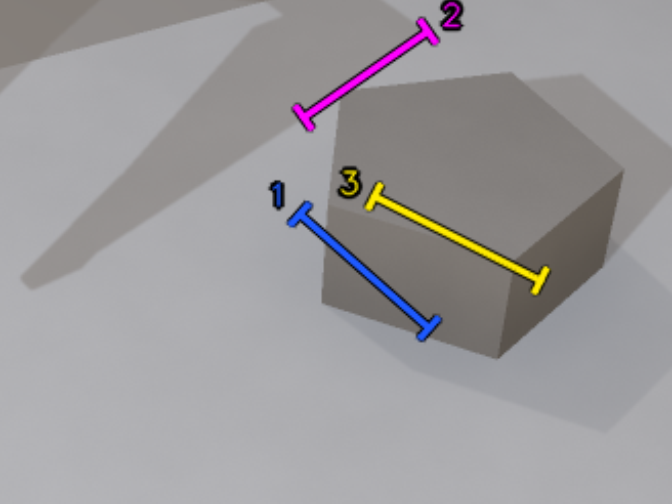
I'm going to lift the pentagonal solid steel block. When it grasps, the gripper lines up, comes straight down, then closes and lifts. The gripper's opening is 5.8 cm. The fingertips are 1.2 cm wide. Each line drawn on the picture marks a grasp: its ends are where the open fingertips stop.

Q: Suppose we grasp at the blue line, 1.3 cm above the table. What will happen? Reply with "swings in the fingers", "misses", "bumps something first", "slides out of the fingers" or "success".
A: slides out of the fingers
